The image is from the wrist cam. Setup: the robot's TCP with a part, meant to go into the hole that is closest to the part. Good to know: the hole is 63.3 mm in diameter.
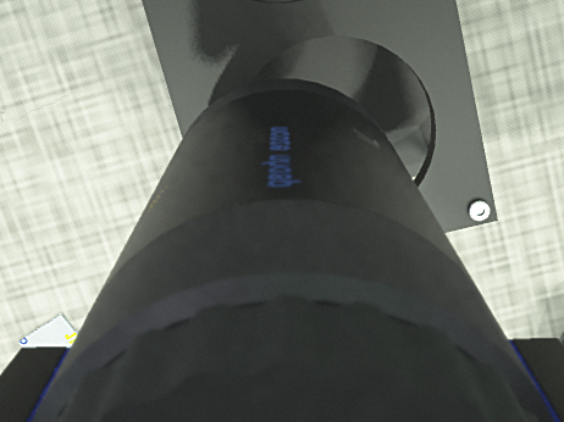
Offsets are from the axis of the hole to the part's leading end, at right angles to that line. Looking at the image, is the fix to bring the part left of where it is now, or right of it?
The fix is to bring it right.
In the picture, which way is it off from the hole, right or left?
left
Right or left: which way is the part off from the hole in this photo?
It's off to the left.
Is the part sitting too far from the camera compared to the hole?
Yes
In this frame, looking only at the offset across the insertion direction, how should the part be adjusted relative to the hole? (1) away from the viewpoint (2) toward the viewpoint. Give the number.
2
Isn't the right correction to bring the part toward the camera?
Yes
